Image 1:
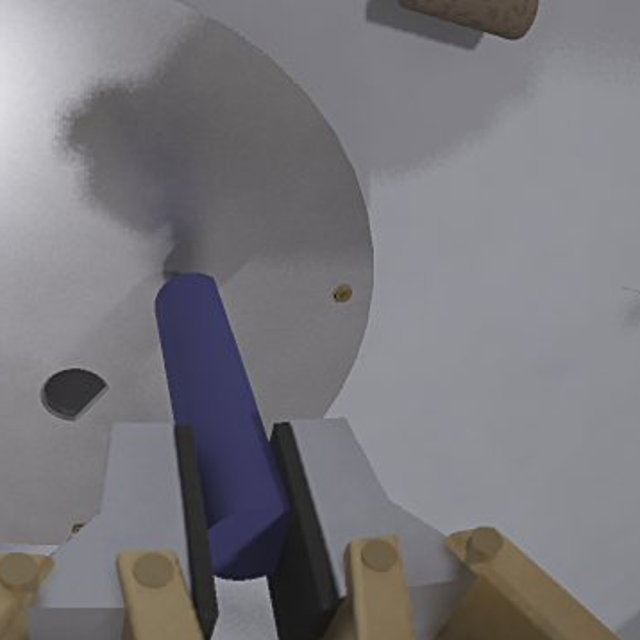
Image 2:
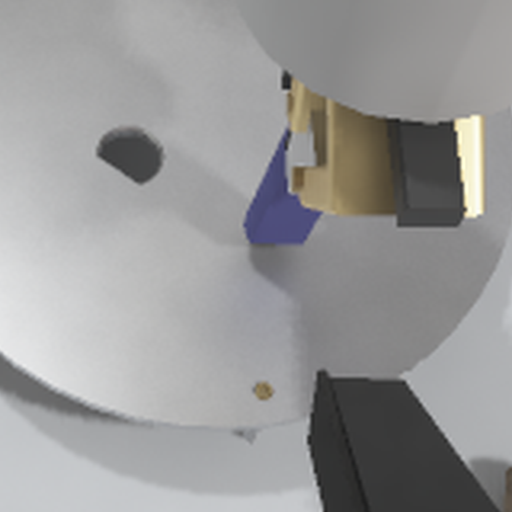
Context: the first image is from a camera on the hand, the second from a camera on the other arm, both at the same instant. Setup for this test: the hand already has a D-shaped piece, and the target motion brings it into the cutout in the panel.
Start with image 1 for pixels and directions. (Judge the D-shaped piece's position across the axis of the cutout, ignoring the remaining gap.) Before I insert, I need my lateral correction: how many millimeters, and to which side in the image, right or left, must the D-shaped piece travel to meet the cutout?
27.4 mm, left
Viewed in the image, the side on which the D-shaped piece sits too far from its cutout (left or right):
Right
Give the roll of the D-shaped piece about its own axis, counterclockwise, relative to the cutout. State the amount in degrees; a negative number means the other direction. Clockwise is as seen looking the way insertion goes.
36
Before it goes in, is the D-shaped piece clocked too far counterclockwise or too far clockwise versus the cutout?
counterclockwise
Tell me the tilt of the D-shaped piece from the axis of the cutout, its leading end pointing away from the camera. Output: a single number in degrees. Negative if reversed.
3
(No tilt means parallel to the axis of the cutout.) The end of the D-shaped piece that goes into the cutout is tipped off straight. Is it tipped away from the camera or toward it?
away
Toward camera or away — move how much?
30.4 mm away from the camera.
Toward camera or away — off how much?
30.4 mm toward the camera.
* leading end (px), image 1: [190, 304]
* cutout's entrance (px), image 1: [75, 395]
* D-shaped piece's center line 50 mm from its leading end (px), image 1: [233, 471]
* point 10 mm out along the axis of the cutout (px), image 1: [75, 423]
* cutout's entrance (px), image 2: [129, 155]
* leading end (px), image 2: [275, 227]
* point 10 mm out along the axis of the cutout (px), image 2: [132, 135]
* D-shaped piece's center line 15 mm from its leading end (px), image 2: [290, 198]
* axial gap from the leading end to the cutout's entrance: 10.0 mm
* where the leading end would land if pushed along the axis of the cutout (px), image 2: [268, 244]
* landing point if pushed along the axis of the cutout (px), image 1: [184, 279]
